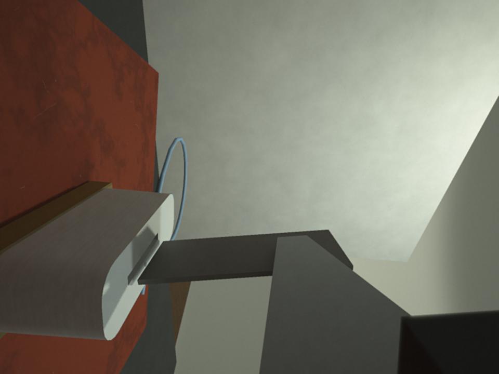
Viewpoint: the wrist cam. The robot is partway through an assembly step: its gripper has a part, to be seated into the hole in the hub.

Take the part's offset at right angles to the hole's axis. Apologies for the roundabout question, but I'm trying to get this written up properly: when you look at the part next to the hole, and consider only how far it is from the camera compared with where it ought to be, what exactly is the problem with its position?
It's too far from the camera
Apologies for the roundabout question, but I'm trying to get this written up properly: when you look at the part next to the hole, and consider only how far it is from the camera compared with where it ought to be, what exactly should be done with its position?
Move it closer to the camera
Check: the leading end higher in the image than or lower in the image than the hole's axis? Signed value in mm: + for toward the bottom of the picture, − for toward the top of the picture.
+2
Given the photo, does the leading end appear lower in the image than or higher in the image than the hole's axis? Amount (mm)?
lower, 2 mm
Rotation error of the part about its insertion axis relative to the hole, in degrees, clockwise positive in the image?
+3
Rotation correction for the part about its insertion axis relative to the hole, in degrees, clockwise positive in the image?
-3
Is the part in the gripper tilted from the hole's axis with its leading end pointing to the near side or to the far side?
far side
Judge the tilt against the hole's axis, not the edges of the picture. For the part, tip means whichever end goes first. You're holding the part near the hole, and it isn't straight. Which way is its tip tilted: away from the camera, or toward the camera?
away
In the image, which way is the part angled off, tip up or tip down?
Tip down
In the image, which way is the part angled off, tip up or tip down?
Tip down
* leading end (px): (152, 260)
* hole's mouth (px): (145, 255)
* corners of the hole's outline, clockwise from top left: (158, 232), (158, 239), (127, 285), (127, 276)
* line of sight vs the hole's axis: 73°
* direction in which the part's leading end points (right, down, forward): [-1.00, 0.07, 0.01]
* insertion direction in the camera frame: [-1.00, -0.09, -0.02]
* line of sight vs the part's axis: 70°
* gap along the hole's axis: 2 mm
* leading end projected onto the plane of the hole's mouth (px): (147, 259)
